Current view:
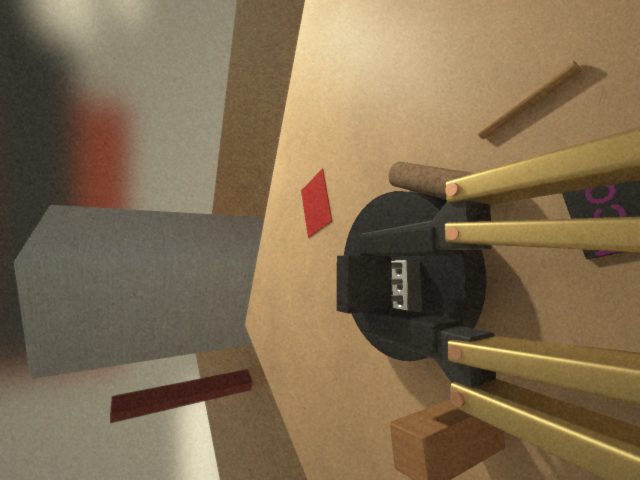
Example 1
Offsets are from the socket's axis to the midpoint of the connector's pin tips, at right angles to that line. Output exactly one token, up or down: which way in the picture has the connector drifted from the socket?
up

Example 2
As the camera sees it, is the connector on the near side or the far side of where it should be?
the near side

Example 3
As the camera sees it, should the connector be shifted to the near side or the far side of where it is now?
the far side

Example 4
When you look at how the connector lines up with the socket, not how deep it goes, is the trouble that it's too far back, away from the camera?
No
